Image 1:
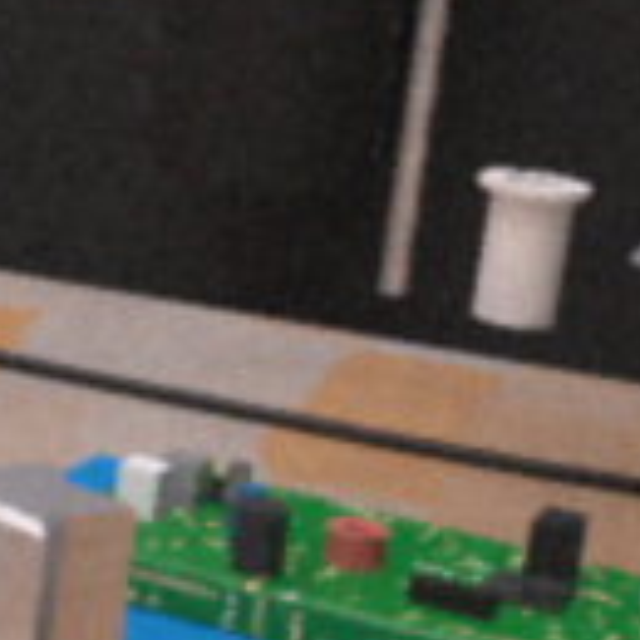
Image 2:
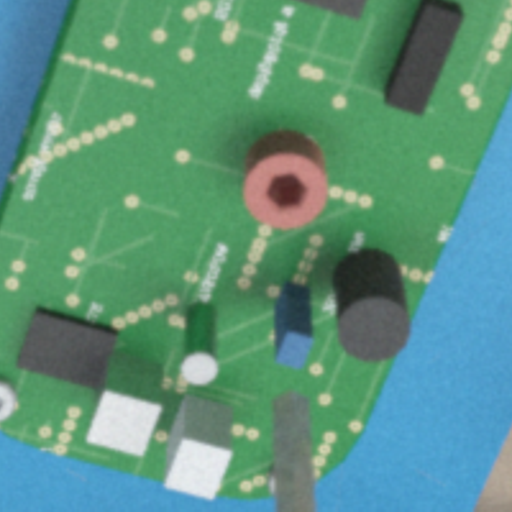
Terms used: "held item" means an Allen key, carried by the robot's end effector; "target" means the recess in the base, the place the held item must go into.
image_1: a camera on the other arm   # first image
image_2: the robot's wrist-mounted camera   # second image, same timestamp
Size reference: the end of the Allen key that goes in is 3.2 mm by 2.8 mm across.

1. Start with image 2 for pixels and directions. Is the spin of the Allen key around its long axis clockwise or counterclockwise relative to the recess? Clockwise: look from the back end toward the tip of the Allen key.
Counterclockwise
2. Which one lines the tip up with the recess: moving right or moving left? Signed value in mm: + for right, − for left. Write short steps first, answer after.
Tip at (290, 406), recess at (285, 191)
Gap along the axis ≈ 31.0 mm
Pushed straight in, it lands at (281, 194)
Its miss has a component of 4.9 px left
Scale that way ≈ 10.81 px/mm
Offset = 4.9 / 10.81 = 0.5 mm
=> 0.5
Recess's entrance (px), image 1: (358, 527)
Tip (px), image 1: (391, 293)
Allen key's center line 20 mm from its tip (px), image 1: (415, 136)
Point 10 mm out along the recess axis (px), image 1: (369, 453)
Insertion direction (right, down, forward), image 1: [-0.11, 0.95, 0.28]
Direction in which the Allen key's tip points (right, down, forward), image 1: [-0.11, 0.95, 0.28]
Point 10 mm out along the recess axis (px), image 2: (288, 250)
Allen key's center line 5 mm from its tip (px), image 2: (292, 450)
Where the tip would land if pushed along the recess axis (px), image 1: (356, 525)
